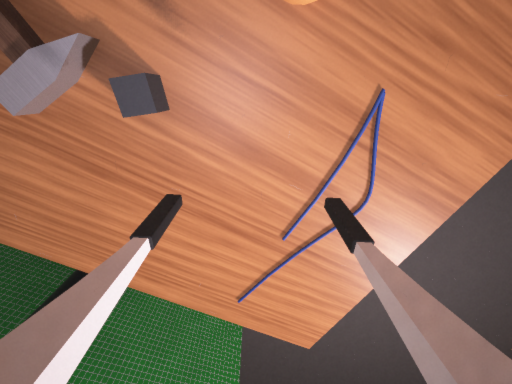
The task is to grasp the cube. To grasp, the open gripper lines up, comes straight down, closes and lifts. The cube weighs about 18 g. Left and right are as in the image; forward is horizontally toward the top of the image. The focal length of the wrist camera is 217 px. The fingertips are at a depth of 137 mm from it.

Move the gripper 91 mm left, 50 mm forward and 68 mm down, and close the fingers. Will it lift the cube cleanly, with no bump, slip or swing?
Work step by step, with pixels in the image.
Open fingertips: (87, 107) and (198, 109)
Their height above the table: 12 mm
Way in: clear.
The fingers overlap it by 15 mm from their tips.
Width at the pads: 27 mm
Once gripped, the pads press on it head-on.
Weight: about 18 g
Center of mass: (142, 95), 11 mm horizontally from the middle of where it's gripped
The pads can hold that.
Answer: Yes.
